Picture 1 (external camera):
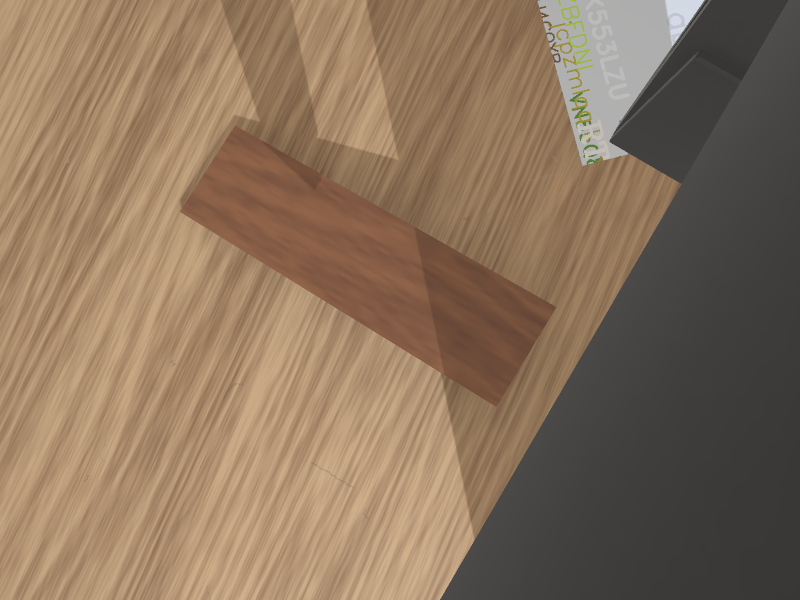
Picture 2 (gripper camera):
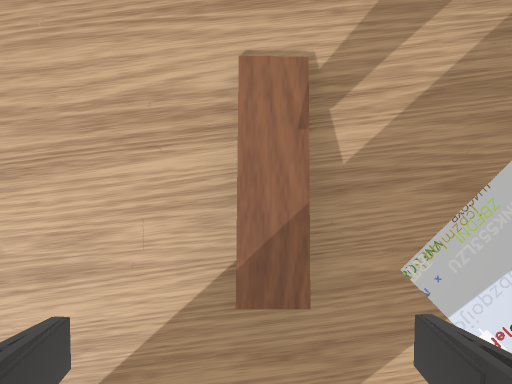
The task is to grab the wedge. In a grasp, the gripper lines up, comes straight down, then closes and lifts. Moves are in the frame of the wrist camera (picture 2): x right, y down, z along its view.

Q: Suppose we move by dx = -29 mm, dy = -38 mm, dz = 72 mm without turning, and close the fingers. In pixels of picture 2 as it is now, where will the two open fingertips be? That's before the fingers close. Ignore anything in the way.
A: (68, 212) and (300, 212)

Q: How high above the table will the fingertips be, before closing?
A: 11 mm

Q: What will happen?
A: A finger hits the wedge on the way in.

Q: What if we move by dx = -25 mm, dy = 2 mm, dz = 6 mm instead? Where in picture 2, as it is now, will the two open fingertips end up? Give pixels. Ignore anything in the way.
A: (2, 343) and (332, 340)
